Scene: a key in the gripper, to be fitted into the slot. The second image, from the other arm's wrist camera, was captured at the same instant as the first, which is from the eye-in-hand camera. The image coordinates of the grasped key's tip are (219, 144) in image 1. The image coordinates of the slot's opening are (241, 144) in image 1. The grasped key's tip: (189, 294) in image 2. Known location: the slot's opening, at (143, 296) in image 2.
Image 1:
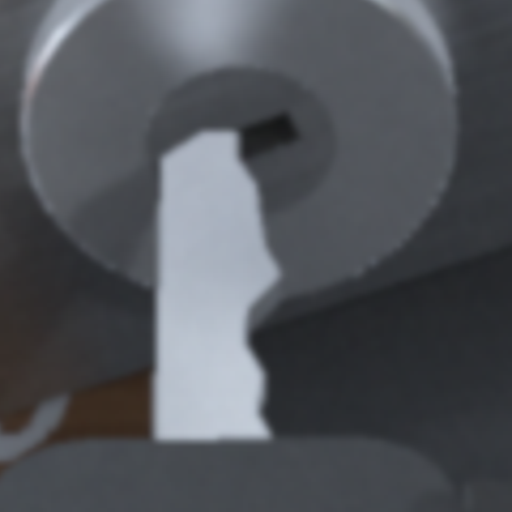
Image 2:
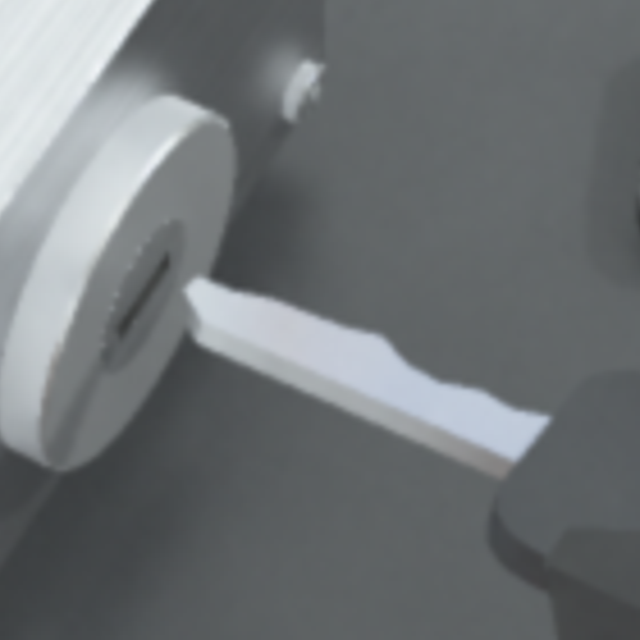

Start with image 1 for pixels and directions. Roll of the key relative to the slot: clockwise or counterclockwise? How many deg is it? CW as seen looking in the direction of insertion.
Clockwise, 24°

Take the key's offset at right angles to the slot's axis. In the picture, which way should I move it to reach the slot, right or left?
right

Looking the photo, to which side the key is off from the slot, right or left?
Left

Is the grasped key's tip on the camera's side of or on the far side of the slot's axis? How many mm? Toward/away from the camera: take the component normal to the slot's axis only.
Camera's side, 3.4 mm

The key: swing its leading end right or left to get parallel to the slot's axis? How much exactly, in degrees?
0°
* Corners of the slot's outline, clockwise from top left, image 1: (180, 149), (287, 110), (302, 139), (197, 177)
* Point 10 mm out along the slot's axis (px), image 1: (244, 234)
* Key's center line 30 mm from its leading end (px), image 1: (221, 450)
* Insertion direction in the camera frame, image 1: [-0.06, -0.74, 0.67]
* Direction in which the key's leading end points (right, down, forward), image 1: [-0.06, -0.72, 0.69]
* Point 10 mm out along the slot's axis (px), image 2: (251, 347)
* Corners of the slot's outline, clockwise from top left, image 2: (168, 248), (169, 267), (117, 344), (116, 326)
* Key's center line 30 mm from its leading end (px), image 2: (528, 445)
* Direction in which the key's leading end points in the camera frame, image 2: [-0.88, -0.40, 0.27]
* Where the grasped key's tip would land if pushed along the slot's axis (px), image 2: (141, 272)
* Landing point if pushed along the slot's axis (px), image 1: (218, 106)

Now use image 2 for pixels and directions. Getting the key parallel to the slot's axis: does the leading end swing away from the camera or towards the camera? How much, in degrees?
Towards, 1°
